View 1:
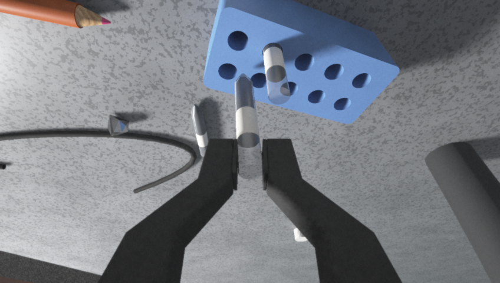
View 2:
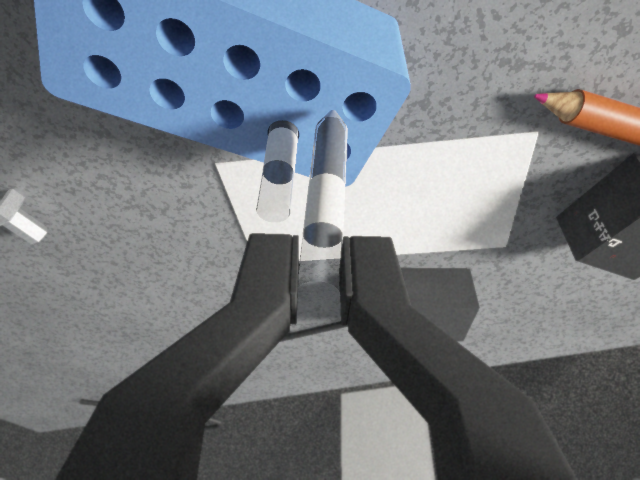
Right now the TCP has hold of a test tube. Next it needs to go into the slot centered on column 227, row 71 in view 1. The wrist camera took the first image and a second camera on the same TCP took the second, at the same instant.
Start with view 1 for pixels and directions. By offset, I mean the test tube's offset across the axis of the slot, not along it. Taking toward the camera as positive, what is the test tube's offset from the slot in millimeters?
0.7 mm
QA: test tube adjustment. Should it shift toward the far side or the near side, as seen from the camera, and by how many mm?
Far side, 0.7 mm
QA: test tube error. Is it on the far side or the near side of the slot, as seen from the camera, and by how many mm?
Near side, 0.7 mm
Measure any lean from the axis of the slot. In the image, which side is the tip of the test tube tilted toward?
Left
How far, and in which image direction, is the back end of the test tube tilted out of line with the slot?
2° to the right
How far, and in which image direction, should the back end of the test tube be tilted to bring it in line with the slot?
2° to the left
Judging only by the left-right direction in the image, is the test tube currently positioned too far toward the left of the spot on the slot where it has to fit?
No
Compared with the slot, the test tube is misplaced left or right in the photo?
Right
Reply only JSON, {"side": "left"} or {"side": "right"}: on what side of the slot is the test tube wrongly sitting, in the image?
{"side": "right"}
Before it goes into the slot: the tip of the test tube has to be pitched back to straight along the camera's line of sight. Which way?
Toward the lens
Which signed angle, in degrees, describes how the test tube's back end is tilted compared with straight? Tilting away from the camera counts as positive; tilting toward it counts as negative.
-2°
